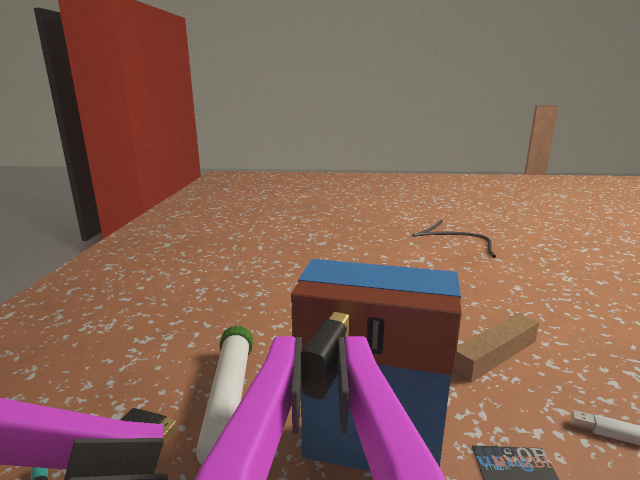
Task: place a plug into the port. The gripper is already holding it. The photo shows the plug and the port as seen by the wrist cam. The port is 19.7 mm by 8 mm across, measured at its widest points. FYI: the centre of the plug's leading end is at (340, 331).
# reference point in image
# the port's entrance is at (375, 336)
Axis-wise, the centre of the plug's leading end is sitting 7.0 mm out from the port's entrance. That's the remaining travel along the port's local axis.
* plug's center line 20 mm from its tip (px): (325, 355)
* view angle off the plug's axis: 38°
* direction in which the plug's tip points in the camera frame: [0.37, -0.34, 0.86]
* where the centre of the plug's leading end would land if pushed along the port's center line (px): (343, 323)
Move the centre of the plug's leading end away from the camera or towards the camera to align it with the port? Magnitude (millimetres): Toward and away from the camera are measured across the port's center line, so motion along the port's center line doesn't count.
1.7 mm away
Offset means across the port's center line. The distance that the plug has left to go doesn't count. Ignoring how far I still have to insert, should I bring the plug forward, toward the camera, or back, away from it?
I should bring it back.
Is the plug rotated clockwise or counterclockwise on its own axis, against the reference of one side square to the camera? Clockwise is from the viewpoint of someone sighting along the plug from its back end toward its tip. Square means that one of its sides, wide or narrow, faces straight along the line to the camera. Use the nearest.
counterclockwise
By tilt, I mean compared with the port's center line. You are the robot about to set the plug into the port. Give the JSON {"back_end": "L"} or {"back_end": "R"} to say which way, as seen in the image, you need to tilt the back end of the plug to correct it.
{"back_end": "R"}
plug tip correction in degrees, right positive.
-8
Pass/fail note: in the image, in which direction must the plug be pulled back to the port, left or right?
Right
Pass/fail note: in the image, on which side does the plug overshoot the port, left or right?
Left
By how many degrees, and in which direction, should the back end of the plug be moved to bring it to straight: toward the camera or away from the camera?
3°, toward the camera
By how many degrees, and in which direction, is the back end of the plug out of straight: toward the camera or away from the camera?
3°, away from the camera
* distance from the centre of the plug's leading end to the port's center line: 15.9 mm
